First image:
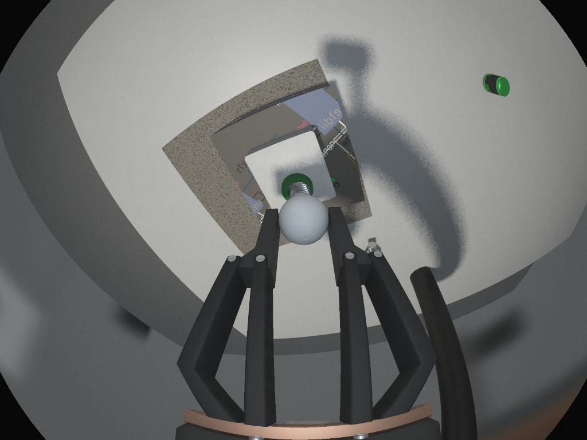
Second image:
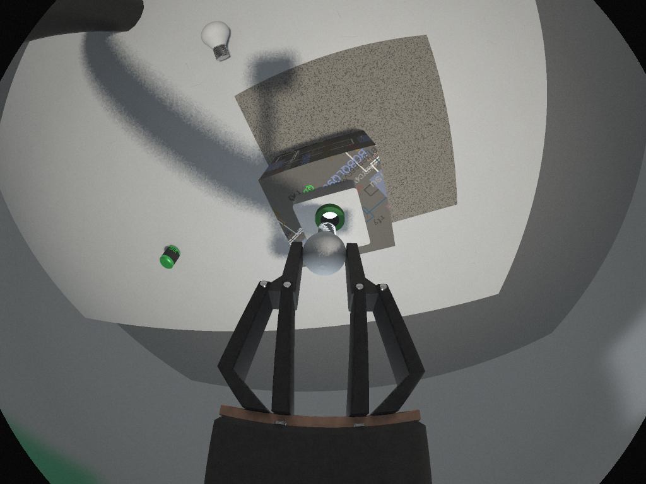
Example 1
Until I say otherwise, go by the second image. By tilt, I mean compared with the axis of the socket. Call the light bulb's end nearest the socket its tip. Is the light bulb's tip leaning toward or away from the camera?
It's leaning away from the camera.
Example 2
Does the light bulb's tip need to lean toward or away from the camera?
It needs to lean toward the camera.
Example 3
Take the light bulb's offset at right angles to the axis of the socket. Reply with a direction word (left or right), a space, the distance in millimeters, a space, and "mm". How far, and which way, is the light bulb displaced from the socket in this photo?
left 2.5 mm
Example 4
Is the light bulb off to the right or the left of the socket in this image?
The left
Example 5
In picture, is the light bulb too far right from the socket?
No
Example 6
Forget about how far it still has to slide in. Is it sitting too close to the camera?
No
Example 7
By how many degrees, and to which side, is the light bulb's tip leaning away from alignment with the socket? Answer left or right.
3 degrees, right
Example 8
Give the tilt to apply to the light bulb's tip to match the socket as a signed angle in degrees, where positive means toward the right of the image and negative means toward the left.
-3°
